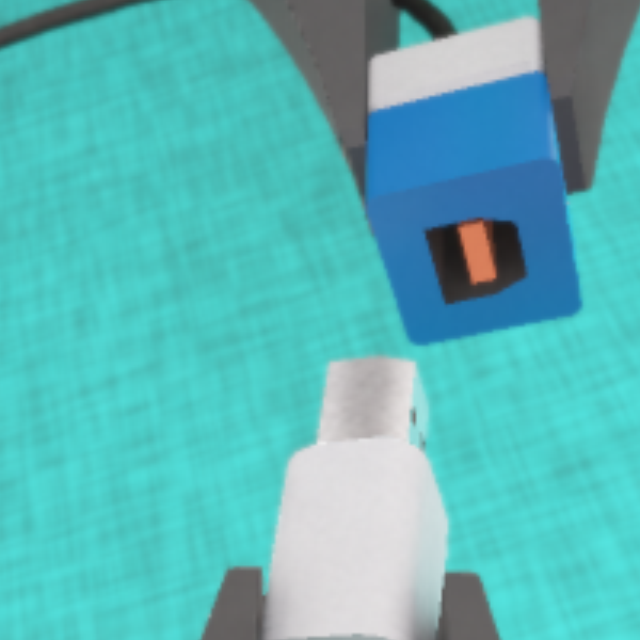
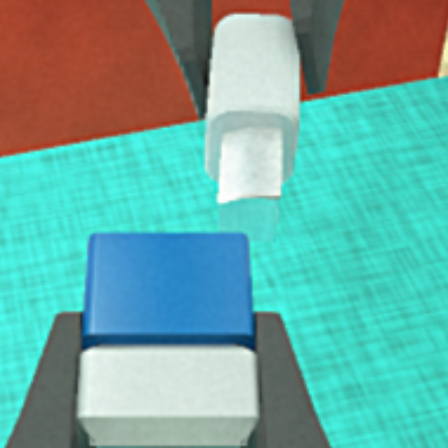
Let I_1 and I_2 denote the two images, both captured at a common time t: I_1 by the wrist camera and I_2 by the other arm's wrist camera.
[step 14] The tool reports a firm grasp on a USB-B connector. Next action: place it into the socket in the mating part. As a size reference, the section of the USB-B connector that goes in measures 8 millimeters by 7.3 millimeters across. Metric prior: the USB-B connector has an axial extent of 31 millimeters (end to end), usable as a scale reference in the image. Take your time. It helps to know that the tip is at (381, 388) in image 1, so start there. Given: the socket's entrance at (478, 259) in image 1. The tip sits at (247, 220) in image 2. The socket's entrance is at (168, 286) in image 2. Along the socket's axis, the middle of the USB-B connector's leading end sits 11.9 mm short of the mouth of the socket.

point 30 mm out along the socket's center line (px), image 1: (493, 513)
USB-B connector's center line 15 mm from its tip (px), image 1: (366, 521)
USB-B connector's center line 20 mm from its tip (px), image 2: (252, 109)
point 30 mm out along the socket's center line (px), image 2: (169, 106)
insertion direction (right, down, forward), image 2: [0.00, 0.82, -0.57]
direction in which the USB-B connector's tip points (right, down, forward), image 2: [-0.08, 0.82, -0.56]
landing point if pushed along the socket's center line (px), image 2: (252, 297)
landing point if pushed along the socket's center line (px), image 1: (382, 298)

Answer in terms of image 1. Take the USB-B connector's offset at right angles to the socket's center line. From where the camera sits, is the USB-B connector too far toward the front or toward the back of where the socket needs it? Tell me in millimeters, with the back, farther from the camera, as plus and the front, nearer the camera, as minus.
+4 mm

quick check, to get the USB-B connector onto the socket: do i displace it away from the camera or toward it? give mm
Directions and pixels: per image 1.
toward the camera, 4 mm

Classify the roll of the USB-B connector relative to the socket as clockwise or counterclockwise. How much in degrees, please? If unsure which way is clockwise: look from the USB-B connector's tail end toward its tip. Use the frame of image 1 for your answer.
1° clockwise

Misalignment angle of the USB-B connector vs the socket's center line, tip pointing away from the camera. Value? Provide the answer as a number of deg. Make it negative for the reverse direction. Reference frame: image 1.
-1

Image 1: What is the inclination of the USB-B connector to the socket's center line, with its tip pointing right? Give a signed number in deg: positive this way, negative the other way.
5
